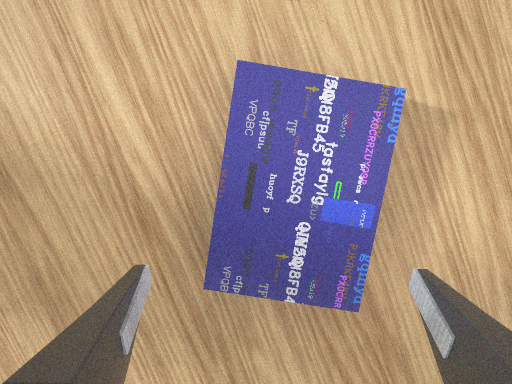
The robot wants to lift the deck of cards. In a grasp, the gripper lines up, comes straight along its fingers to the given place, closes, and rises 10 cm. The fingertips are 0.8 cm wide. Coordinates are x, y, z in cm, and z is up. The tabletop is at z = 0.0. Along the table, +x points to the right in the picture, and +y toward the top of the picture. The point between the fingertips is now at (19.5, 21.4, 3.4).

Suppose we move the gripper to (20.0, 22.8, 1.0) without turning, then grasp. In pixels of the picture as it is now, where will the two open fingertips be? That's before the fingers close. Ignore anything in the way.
(180, 215) and (400, 219)

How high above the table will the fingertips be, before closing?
1.0 cm

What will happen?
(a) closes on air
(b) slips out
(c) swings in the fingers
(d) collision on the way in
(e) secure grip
e
